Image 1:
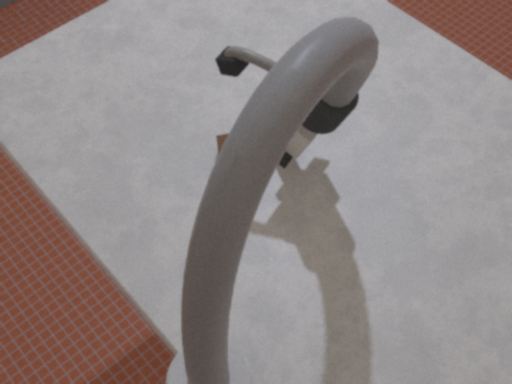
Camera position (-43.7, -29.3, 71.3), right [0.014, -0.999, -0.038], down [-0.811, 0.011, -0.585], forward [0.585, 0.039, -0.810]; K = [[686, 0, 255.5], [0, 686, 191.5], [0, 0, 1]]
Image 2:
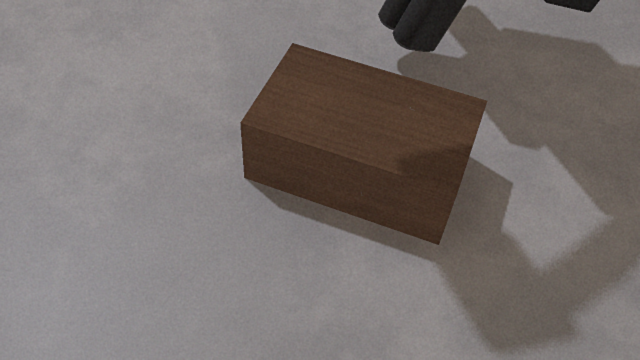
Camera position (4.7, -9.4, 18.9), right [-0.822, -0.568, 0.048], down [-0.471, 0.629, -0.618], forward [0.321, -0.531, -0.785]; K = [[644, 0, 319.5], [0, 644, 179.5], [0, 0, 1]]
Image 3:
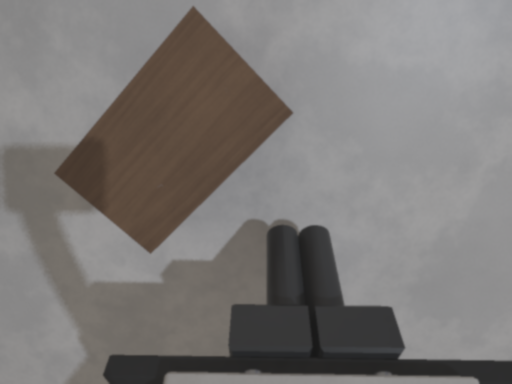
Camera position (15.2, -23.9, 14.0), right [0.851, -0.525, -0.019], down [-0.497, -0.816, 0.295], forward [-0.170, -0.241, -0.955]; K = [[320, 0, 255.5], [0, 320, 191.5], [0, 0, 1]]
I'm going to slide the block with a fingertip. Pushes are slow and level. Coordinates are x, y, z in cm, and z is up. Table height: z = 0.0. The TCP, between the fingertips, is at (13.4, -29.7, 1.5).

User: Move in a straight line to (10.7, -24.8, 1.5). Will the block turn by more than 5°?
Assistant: Yes.
